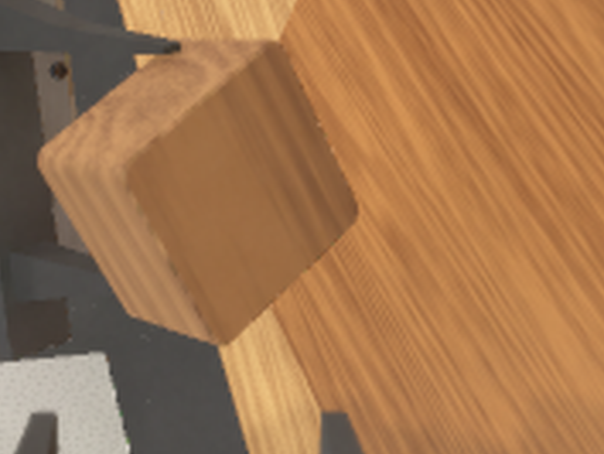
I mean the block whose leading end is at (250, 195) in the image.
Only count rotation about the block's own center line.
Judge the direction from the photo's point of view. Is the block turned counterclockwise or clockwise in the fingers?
Counterclockwise

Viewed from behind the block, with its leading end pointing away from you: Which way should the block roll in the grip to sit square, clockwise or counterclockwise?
Counterclockwise
